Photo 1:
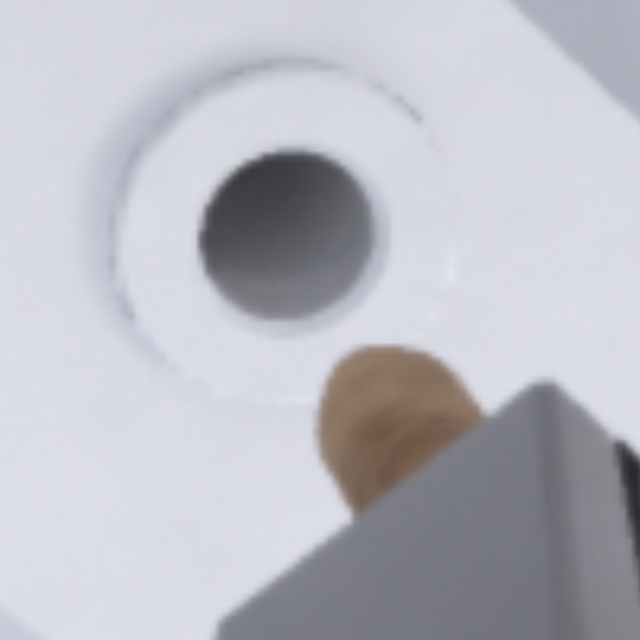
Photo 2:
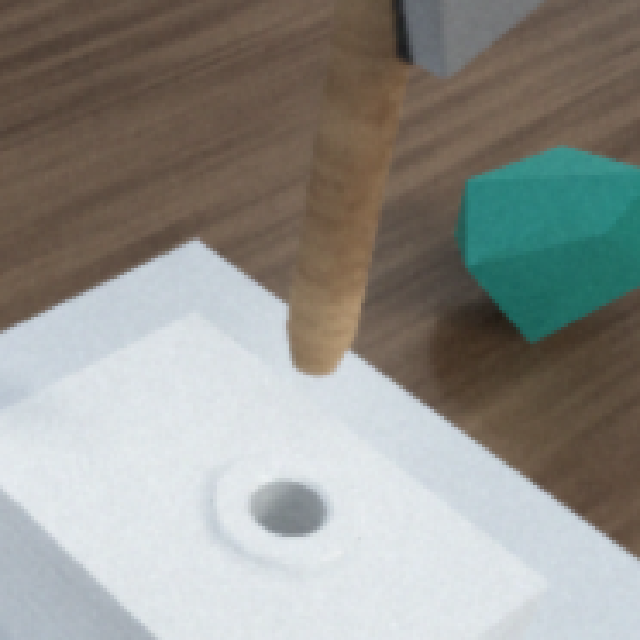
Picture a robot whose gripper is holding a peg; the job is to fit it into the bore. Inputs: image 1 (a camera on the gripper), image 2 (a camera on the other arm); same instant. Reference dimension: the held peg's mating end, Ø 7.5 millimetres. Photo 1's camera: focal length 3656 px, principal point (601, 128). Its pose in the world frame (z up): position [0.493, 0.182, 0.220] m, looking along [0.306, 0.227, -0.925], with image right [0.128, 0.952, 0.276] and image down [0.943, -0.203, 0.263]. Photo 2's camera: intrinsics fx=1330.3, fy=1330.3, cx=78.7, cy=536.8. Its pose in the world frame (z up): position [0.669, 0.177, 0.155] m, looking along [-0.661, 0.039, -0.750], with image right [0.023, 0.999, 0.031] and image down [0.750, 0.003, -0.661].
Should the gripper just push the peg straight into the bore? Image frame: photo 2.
Yes. It's lined up and straight, so push it straight in.
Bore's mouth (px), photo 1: (290, 240)
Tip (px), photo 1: (375, 395)
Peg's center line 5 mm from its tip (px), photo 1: (396, 428)
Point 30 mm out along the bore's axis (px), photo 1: (418, 428)
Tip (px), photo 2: (314, 361)
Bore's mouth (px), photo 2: (288, 504)
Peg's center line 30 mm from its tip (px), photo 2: (359, 112)
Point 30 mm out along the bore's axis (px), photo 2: (330, 313)
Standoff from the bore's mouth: 24 mm
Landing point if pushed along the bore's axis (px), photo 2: (283, 506)
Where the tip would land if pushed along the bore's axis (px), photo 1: (279, 250)

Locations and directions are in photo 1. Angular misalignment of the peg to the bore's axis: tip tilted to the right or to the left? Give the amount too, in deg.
Right, 1 degree
